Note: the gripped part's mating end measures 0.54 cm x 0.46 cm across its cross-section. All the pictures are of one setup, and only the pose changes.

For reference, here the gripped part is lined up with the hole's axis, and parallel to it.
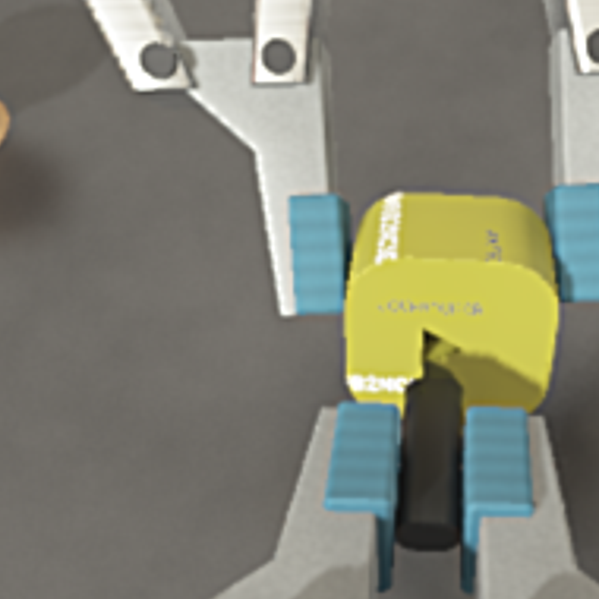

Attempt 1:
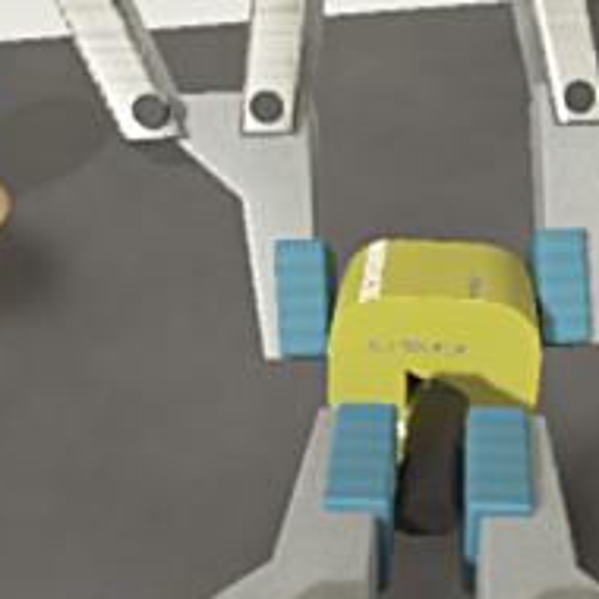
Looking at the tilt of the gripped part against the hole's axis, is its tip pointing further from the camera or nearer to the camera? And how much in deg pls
Further, 5°

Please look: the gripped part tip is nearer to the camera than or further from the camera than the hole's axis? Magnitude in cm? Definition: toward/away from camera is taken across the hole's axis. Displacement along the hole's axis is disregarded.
Nearer, 0.2 cm

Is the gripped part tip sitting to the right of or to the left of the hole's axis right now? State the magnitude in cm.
Right, 0.3 cm

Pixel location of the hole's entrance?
[419, 390]

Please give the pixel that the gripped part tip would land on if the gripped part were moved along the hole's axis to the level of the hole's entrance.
[442, 380]

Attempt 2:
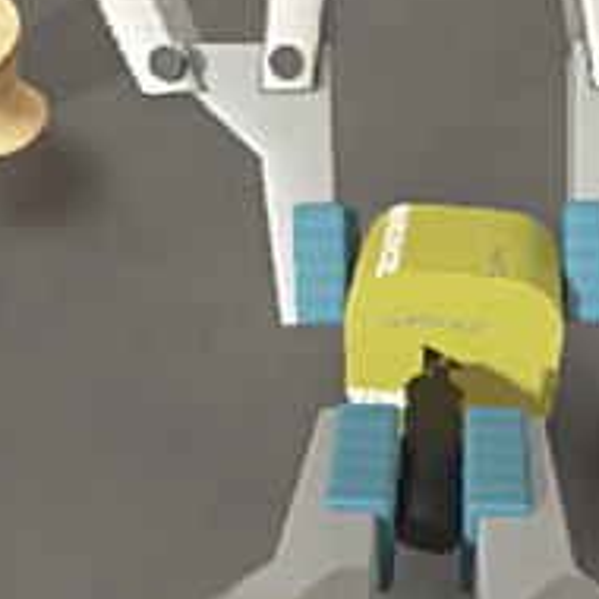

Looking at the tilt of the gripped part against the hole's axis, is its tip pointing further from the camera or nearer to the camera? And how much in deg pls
Further, 1°

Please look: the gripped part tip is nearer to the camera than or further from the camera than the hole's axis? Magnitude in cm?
0.0 cm

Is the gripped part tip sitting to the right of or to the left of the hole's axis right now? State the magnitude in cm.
0.0 cm

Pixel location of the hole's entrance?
[437, 363]

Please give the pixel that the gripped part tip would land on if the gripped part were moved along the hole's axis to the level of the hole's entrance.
[435, 364]

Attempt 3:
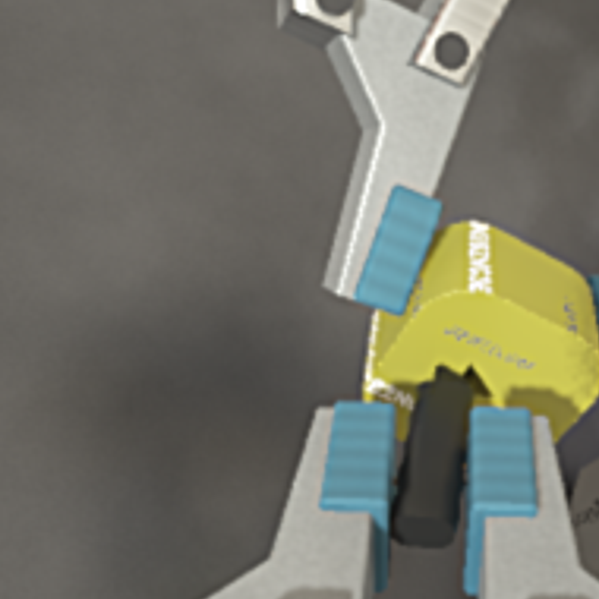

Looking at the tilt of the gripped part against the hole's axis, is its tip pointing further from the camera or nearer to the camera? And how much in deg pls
Further, 3°

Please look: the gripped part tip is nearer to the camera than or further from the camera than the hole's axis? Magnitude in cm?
Nearer, 0.2 cm

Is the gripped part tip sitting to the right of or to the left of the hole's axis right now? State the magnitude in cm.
Left, 0.3 cm

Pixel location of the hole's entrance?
[470, 385]

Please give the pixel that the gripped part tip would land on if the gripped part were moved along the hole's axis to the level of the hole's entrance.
[448, 372]

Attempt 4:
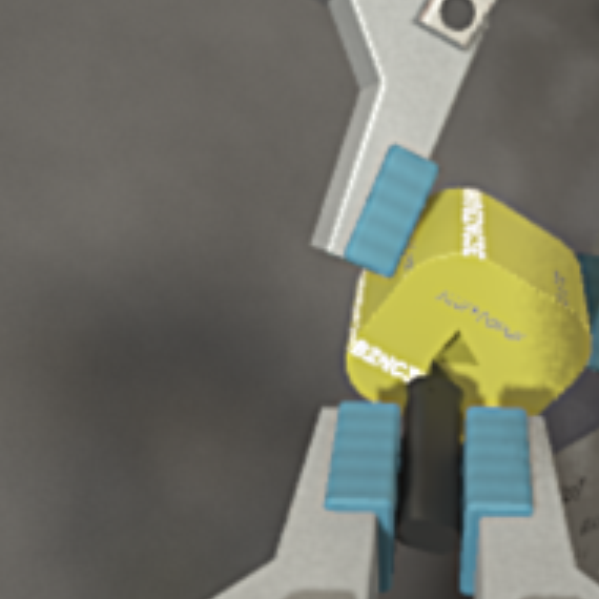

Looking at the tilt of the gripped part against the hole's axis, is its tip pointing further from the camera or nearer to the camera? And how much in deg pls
0°

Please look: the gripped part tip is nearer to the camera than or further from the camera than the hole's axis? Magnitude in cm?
Further, 0.1 cm

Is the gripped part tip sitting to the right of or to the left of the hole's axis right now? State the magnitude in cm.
Left, 0.3 cm

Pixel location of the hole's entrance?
[455, 352]

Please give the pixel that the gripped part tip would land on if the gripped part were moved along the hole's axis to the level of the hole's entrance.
[435, 358]

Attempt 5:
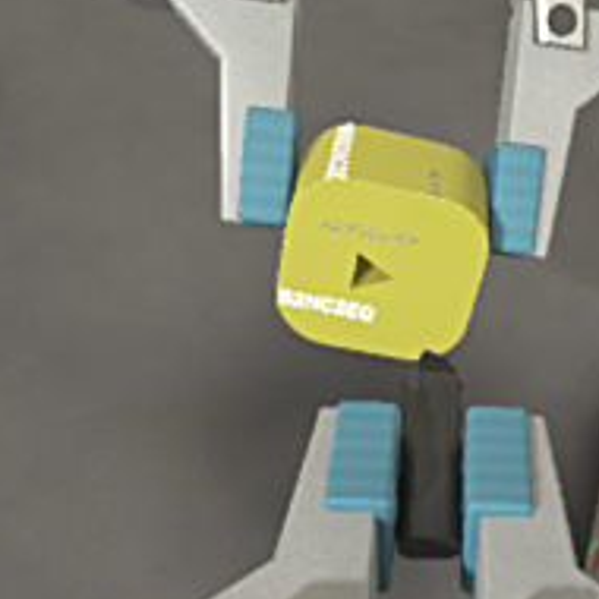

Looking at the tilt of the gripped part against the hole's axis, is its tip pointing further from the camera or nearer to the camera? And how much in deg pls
Nearer, 9°

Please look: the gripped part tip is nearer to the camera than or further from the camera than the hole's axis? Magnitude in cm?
0.0 cm

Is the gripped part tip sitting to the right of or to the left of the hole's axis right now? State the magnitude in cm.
Right, 1.0 cm

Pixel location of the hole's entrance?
[367, 273]

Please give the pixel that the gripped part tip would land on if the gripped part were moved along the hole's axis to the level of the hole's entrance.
[435, 283]

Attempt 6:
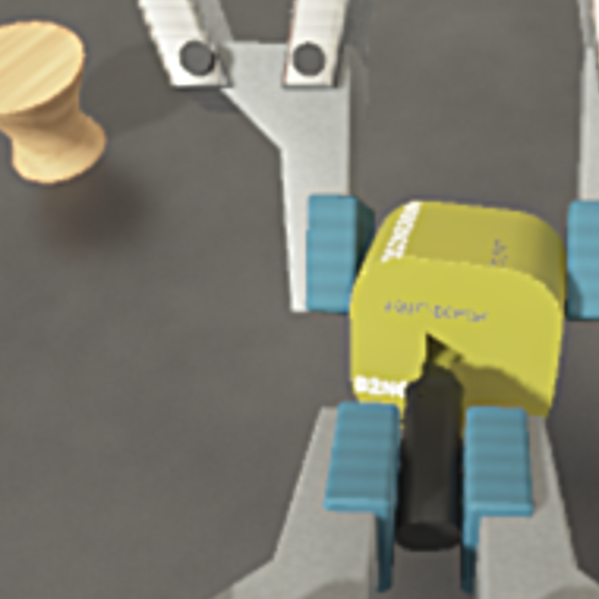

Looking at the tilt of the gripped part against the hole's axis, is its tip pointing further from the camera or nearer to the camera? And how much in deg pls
Nearer, 2°

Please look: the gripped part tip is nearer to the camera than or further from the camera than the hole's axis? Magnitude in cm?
0.0 cm

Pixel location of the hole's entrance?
[439, 354]

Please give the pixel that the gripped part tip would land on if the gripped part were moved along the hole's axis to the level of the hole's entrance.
[439, 353]
